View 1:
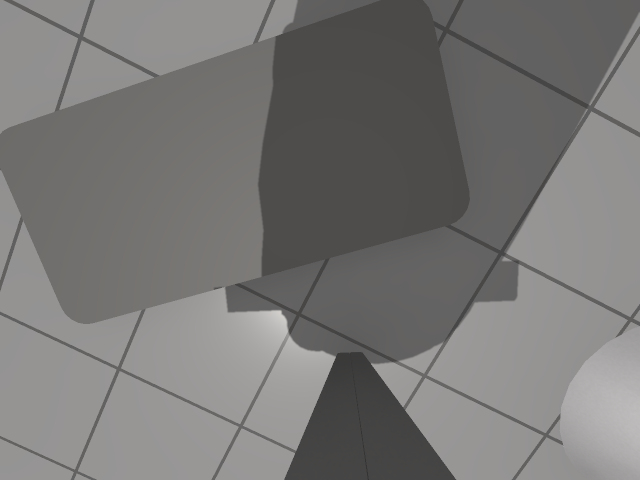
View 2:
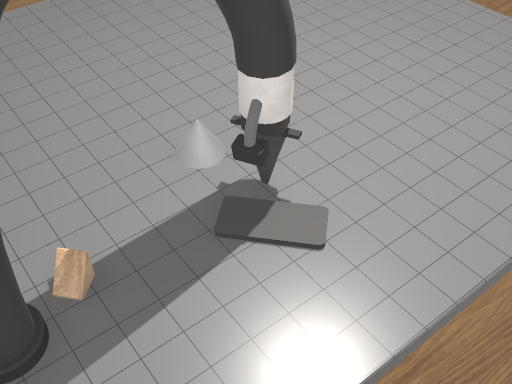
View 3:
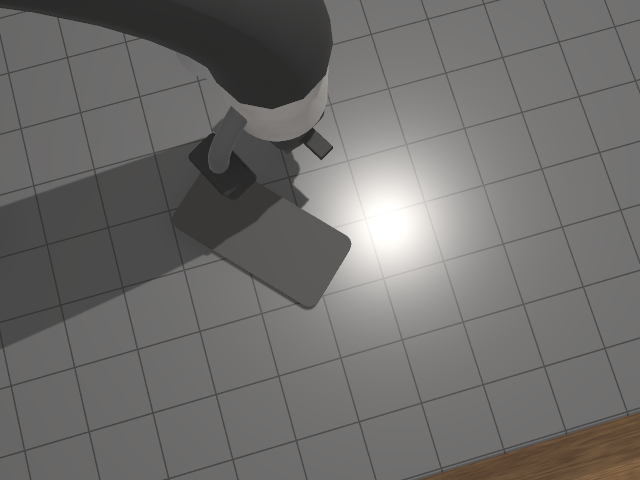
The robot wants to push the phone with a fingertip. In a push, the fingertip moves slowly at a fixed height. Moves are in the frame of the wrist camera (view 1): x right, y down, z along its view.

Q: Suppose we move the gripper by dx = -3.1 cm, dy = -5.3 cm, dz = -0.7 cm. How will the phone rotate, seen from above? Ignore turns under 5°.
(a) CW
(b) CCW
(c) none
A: c
